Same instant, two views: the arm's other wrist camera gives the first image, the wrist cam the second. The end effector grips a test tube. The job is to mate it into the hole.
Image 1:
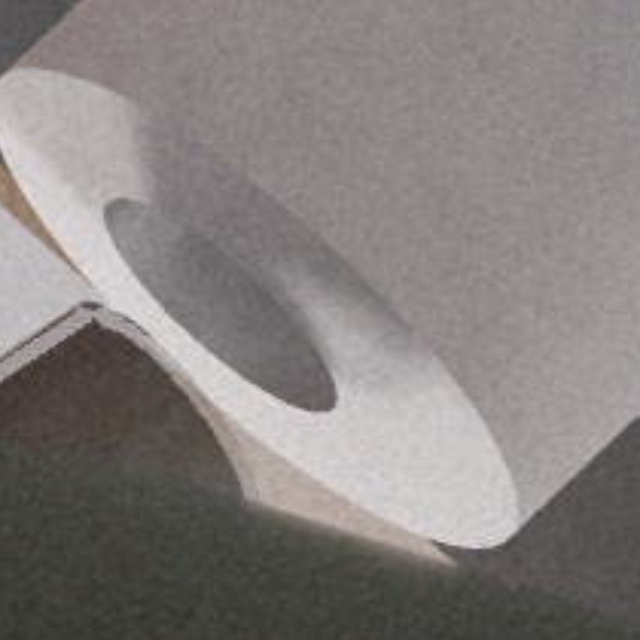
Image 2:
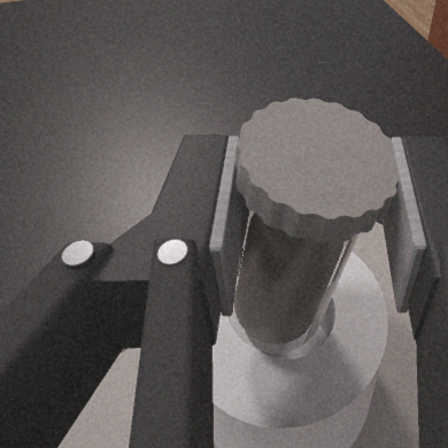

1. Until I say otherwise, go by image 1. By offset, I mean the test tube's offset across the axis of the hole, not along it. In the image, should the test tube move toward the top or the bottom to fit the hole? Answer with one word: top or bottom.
top
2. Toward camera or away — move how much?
2.9 mm away from the camera.
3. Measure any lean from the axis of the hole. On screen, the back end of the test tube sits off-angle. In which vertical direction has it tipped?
Up
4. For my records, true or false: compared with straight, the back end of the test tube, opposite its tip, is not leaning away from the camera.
True
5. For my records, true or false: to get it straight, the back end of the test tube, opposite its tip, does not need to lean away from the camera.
False
